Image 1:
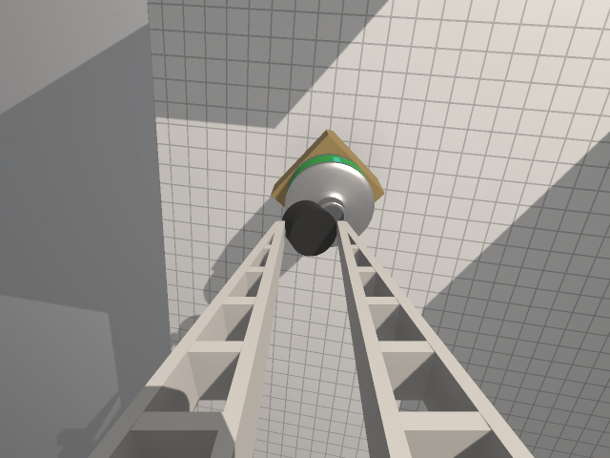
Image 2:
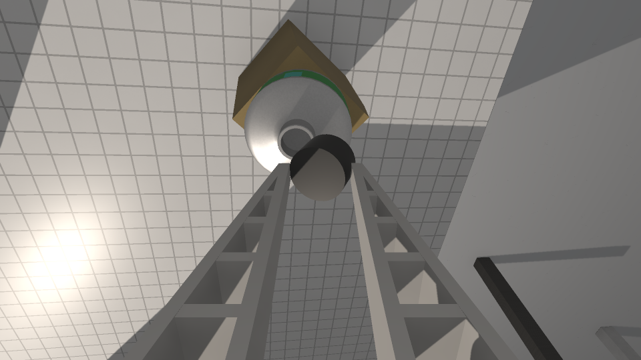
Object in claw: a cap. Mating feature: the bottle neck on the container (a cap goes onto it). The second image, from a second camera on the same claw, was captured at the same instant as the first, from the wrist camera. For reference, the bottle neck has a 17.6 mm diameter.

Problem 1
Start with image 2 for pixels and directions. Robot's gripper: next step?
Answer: Swing the cap's rear end 20.1 degrees right and 3.2 degrees closer to the camera, pivoting on its leading end. Shift the cap 15 mm left and 2 mm closer to the camera. Then push it straight on.
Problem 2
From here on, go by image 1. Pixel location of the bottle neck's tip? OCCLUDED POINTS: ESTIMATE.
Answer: (331, 217)
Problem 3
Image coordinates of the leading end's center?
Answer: (303, 222)
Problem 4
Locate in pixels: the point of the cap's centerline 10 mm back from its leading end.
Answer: (310, 229)
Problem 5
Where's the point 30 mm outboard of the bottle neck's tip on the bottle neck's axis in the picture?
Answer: (334, 242)
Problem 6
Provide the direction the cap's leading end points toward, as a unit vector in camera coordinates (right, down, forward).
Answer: [-0.35, -0.38, 0.86]
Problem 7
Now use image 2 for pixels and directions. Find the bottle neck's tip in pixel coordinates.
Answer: (296, 143)
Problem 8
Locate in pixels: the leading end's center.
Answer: (329, 159)
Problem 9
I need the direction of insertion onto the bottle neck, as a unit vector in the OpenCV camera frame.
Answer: [0.00, -0.44, 0.90]
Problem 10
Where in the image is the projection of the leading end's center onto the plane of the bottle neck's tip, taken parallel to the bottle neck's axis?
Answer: (328, 149)
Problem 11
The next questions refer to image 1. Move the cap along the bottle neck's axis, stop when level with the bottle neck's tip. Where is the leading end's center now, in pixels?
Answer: (304, 212)
